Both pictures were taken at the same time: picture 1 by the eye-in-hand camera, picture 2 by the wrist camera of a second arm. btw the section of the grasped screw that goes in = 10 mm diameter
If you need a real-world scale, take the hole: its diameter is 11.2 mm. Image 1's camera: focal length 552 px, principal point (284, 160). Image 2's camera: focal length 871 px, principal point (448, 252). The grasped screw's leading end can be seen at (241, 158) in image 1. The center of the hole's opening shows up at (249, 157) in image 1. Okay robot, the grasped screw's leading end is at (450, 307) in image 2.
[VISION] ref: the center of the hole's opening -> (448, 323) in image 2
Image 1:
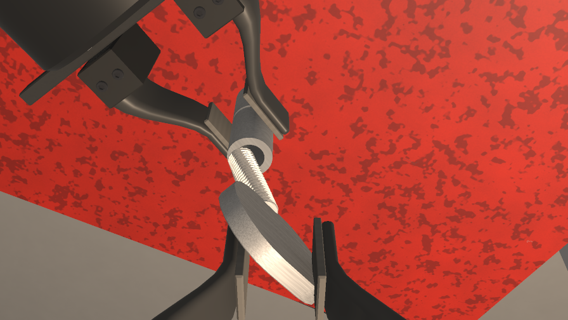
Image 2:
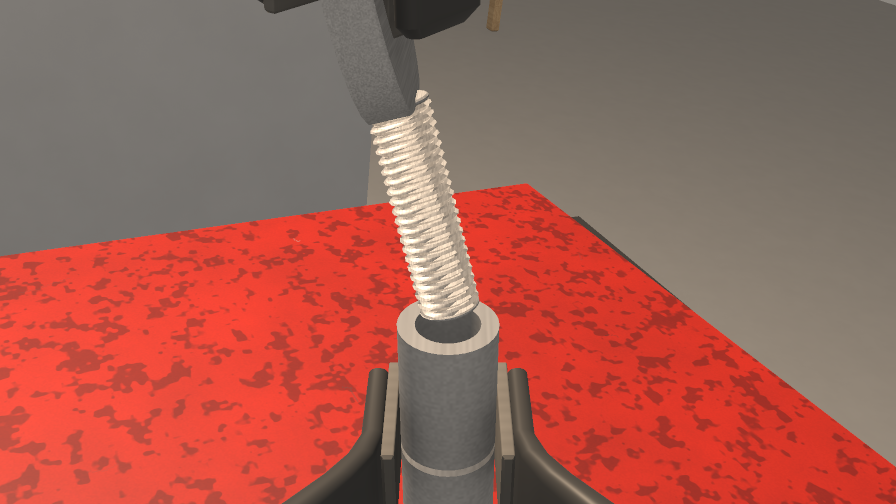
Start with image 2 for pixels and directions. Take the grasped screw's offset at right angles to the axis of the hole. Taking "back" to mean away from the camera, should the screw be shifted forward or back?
back
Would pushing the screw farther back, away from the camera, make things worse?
No
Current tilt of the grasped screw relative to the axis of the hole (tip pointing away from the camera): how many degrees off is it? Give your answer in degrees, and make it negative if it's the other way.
-8
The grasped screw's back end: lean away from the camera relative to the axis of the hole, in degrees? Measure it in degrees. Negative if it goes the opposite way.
8
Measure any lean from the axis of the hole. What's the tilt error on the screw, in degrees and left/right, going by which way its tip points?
13° right
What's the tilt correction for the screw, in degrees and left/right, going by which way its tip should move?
13° left
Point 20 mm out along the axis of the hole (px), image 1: (246, 188)
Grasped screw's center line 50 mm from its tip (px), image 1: (276, 244)
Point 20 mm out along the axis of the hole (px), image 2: (448, 218)
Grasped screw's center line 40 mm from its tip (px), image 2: (386, 62)
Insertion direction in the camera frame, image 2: [0.00, 0.86, 0.51]
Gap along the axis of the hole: 6.0 mm
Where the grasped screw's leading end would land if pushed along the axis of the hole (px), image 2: (450, 338)
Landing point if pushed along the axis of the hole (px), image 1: (242, 150)
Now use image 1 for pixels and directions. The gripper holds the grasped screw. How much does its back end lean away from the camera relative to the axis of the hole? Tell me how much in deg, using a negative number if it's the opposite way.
-3
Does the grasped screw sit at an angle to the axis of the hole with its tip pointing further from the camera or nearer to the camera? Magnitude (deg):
Further, 3°
